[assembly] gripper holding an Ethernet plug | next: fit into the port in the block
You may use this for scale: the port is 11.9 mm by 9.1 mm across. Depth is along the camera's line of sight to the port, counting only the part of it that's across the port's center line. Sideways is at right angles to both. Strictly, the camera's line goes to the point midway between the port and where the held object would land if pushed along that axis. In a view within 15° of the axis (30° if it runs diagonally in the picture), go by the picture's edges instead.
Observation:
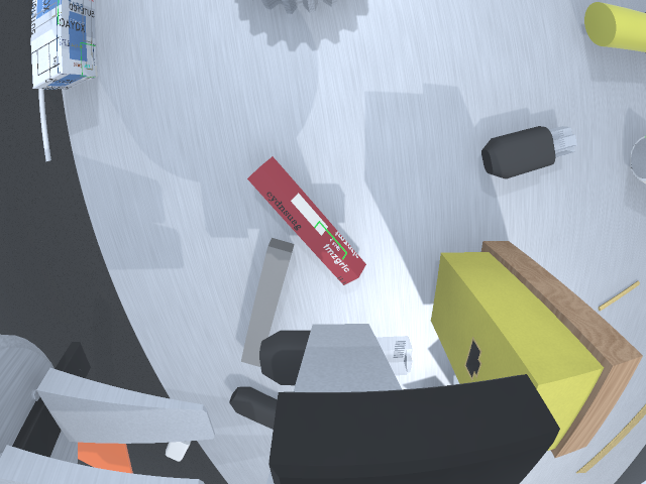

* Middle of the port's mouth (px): (472, 358)
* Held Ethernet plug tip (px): (407, 355)
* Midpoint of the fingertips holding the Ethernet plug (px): (339, 349)
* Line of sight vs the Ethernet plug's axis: 75 deg
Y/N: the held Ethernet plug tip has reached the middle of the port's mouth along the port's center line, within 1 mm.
No
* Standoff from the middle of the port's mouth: 22.9 mm
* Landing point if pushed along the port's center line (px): (471, 350)
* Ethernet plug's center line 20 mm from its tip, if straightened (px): (347, 358)
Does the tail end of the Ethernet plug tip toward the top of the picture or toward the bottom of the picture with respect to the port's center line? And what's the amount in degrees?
0 deg
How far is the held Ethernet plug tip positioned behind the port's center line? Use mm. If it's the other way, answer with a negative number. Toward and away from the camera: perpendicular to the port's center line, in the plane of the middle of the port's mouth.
0.9
